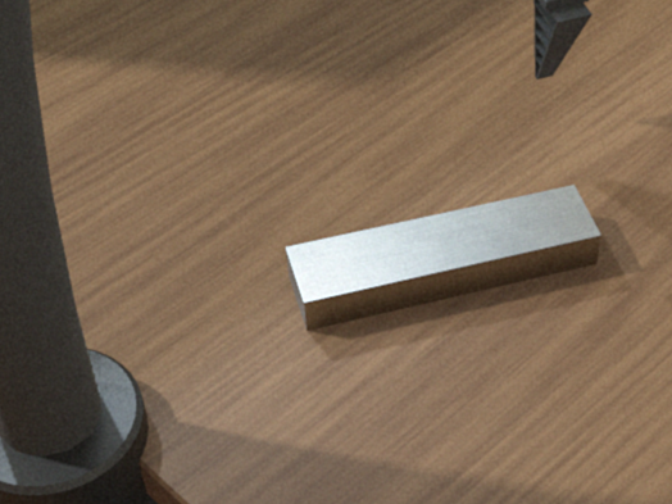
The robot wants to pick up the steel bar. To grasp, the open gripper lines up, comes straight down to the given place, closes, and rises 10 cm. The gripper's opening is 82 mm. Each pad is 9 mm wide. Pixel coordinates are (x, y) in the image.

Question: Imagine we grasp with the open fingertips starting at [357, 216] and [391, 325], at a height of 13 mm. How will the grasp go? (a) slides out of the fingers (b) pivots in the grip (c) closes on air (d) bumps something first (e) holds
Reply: b
